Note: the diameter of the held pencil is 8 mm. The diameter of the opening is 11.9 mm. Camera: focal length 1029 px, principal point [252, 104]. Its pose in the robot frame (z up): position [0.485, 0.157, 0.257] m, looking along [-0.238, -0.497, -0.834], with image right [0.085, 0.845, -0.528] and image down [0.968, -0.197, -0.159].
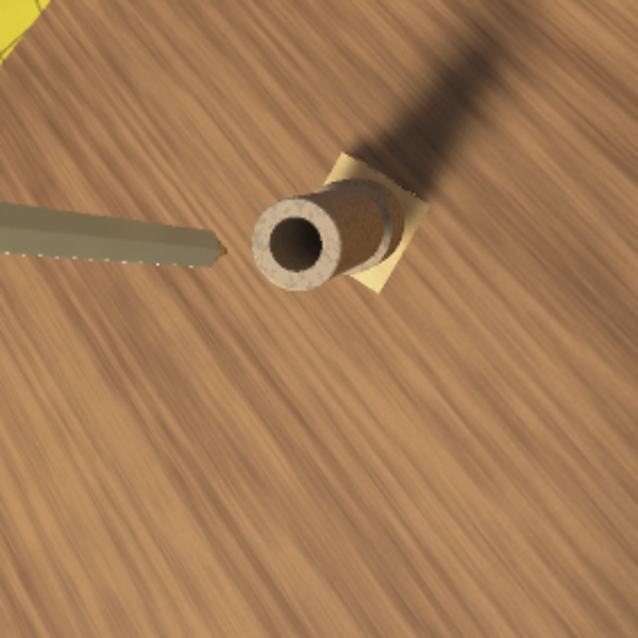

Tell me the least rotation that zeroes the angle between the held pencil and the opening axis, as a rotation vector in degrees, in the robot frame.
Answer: [-5, 9, -1]
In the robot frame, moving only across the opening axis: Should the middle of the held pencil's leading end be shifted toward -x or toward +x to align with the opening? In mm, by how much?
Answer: 1.4 mm +x
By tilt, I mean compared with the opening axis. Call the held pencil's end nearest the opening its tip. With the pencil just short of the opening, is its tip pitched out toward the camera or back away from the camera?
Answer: Out toward the camera
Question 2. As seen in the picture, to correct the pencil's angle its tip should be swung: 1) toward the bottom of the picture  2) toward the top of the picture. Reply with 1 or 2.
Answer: 2
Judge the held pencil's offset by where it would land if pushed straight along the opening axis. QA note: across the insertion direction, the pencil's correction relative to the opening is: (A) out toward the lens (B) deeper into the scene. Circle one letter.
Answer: A
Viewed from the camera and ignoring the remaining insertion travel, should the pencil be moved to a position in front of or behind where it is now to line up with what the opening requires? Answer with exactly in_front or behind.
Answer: in_front
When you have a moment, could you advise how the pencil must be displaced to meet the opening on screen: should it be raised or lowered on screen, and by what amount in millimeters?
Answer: Lowered, 3.0 mm
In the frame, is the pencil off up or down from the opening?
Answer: up
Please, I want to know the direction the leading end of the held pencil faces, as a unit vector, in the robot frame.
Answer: [-0.01, -0.12, -0.99]
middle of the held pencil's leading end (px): [225, 251]
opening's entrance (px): [295, 244]
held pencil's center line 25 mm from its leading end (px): [163, 244]
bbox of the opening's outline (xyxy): [269, 216, 322, 271]
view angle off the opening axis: 18°
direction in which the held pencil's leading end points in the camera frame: [0.42, 0.17, 0.89]
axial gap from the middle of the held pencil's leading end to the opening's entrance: 17.9 mm
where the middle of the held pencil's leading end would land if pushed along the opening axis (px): [254, 242]
